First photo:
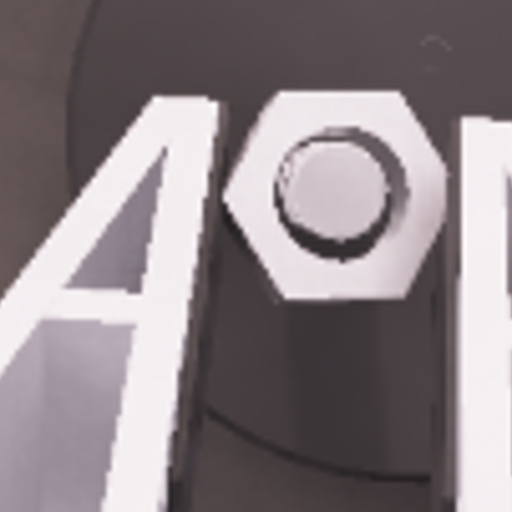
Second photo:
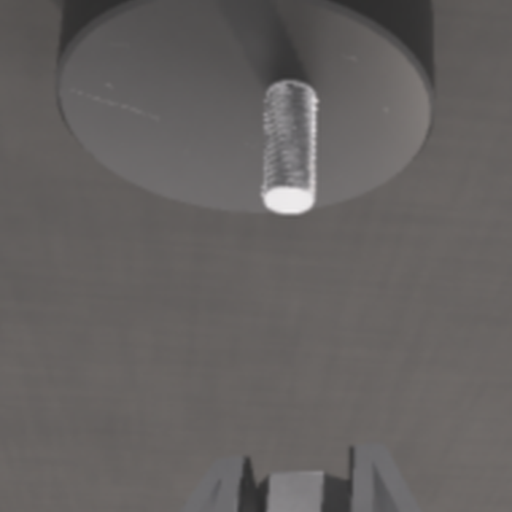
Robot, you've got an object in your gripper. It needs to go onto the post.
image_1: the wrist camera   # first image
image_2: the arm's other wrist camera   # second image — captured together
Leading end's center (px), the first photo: (326,201)
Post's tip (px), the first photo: (338,191)
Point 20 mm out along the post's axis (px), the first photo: (357,196)
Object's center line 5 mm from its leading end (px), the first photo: (337,195)
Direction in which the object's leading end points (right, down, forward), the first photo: [-0.22, 0.11, 0.97]
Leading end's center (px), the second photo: (308,482)
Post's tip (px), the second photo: (288,200)
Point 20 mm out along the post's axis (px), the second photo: (285,317)
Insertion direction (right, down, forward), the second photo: [-0.01, -0.93, 0.37]
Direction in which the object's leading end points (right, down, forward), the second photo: [0.05, -0.96, 0.27]
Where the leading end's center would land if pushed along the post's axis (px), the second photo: (313,199)
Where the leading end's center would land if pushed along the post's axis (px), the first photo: (289,188)
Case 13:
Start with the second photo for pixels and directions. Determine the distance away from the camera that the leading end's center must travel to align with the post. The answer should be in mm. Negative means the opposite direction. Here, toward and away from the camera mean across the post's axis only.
0.7
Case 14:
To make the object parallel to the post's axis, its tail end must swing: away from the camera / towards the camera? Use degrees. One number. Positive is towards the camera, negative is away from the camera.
6
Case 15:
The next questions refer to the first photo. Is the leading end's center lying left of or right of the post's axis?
Left
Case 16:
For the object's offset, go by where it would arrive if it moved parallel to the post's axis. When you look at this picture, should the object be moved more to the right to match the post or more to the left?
right
